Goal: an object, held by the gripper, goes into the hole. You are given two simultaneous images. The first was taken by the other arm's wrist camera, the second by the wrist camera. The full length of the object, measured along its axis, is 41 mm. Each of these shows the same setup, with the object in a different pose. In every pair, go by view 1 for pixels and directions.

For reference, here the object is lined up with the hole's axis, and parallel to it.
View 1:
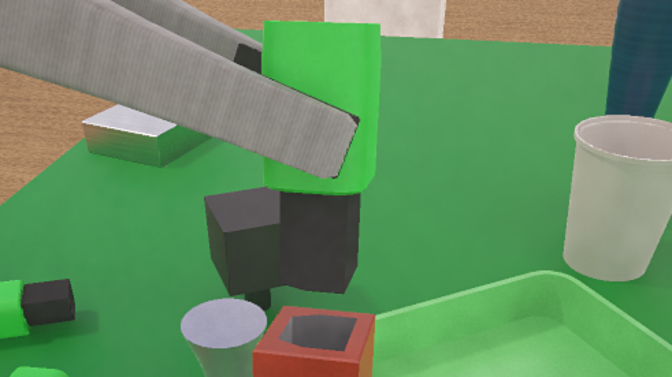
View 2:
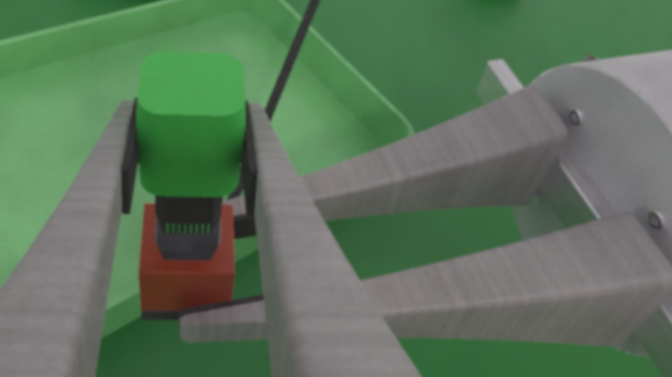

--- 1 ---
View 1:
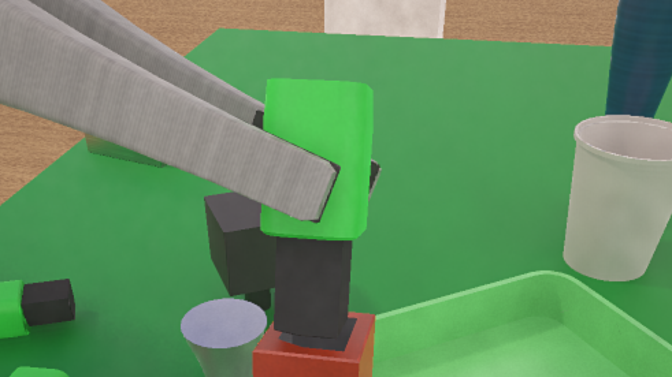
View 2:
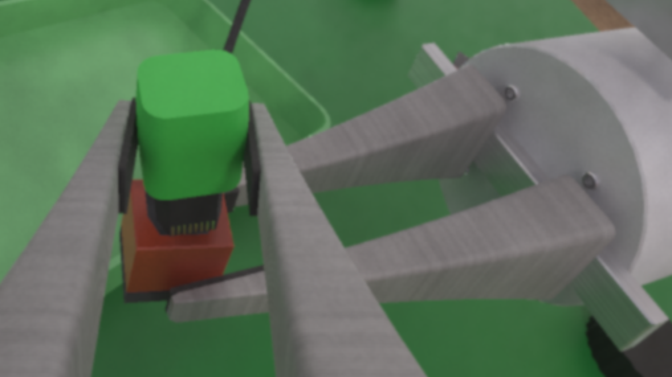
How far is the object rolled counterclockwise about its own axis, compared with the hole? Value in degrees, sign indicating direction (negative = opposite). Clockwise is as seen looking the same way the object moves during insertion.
2
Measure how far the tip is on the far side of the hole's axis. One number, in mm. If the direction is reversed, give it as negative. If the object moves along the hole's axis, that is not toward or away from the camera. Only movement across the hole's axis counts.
-1
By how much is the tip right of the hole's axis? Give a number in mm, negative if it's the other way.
-1
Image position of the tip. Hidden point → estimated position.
(311, 326)
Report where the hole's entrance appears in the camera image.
(317, 330)
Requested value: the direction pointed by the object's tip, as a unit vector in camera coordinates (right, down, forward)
[-0.05, 0.96, 0.27]
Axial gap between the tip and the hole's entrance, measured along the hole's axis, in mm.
1 mm

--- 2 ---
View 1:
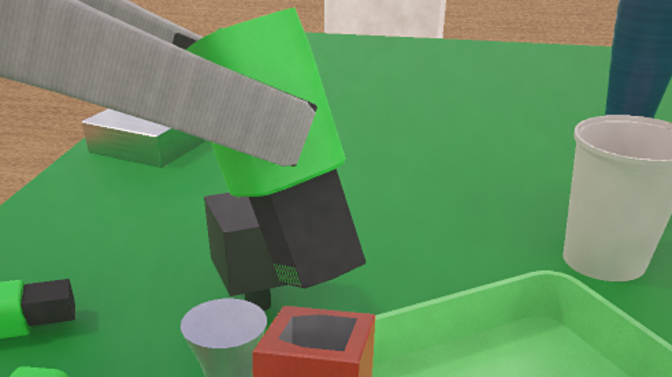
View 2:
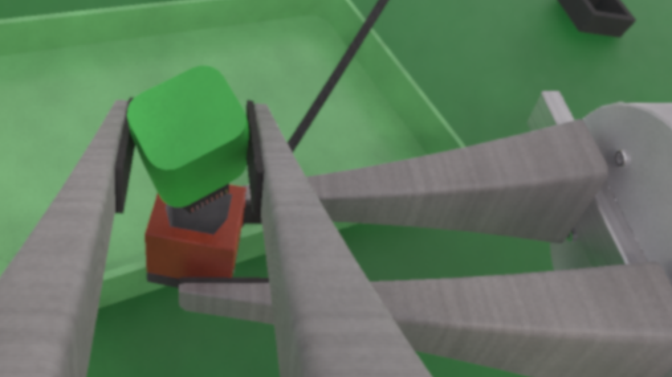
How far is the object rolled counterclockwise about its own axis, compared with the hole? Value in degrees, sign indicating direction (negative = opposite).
39
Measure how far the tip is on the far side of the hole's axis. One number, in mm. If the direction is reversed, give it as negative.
0
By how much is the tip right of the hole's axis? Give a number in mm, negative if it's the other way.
0
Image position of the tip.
(319, 273)
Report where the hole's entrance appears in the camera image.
(317, 330)
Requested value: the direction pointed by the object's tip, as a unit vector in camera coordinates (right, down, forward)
[0.31, 0.89, 0.34]
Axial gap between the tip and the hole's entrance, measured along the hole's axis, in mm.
11 mm
